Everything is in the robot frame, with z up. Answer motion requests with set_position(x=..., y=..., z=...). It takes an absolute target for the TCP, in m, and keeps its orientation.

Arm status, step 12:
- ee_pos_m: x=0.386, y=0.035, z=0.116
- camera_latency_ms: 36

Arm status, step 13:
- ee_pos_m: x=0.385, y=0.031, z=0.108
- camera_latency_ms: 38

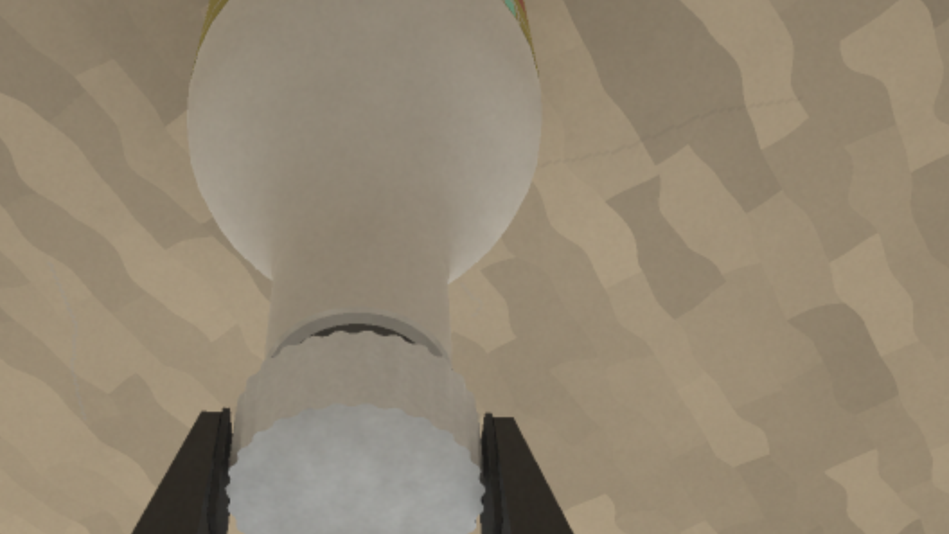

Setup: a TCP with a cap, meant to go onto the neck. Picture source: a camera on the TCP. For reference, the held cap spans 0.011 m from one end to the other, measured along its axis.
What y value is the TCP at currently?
0.031 m
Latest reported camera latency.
38 ms
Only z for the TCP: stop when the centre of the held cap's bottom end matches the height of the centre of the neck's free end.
set_position(x=0.385, y=0.031, z=0.101)
